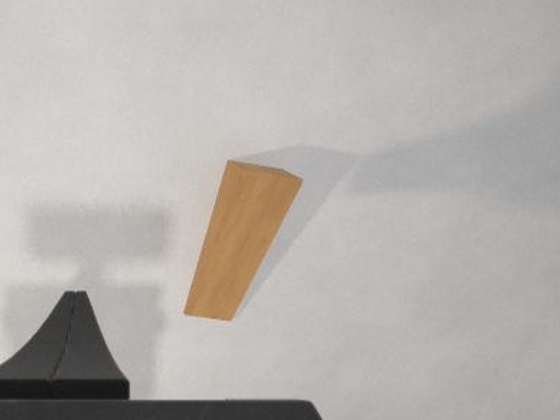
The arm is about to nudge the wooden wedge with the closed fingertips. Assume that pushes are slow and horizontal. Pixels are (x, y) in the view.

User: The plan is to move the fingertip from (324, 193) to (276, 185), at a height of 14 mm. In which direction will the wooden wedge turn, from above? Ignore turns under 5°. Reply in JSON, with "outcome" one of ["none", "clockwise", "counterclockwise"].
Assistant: {"outcome": "counterclockwise"}
